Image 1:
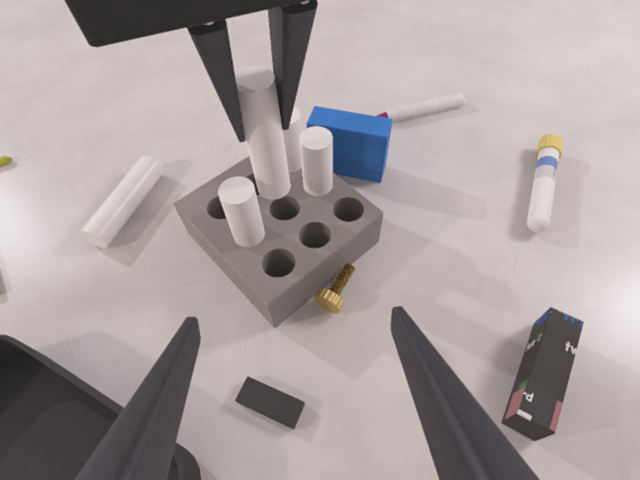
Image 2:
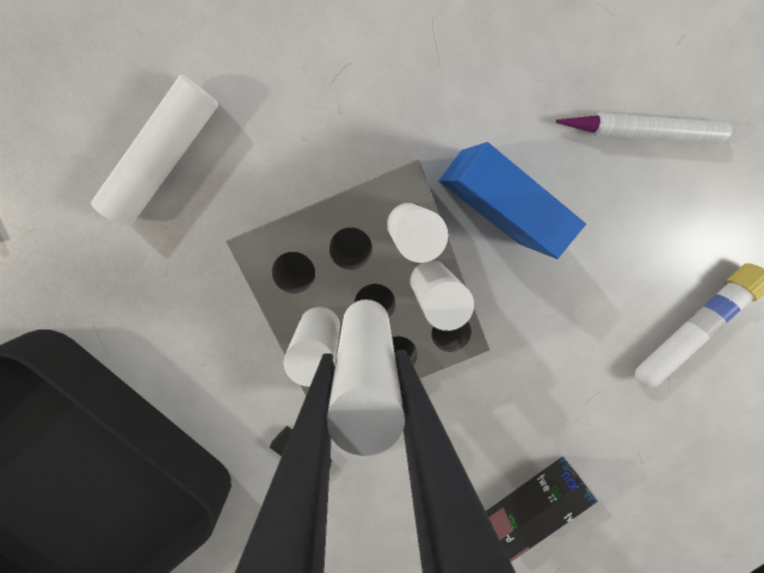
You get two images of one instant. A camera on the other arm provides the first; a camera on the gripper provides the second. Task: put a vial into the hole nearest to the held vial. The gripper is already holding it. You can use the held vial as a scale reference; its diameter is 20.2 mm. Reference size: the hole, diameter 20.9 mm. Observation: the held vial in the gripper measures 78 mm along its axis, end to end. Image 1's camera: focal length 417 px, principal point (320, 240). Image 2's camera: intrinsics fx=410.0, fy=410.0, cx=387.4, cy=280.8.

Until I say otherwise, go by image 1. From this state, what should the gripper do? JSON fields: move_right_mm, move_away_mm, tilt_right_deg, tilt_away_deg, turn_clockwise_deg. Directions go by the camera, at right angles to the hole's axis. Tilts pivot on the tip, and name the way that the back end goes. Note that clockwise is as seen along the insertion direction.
{"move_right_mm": 4.5, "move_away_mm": 1.5, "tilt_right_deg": 1, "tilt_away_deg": 0, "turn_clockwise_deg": 0}

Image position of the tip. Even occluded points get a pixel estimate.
(274, 187)

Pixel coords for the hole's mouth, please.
(284, 208)

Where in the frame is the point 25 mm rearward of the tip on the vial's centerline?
(268, 159)

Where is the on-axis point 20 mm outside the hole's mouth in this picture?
(281, 188)

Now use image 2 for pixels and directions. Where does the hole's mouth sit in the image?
(375, 303)

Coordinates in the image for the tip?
(366, 321)

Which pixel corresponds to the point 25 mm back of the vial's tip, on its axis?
(366, 342)

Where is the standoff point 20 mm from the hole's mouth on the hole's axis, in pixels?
(376, 316)

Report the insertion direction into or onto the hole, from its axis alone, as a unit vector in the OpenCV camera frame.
[-0.06, -0.23, 0.97]

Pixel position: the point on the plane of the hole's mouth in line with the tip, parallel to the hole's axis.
(365, 305)

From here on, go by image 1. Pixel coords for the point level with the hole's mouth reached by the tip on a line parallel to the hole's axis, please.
(278, 210)
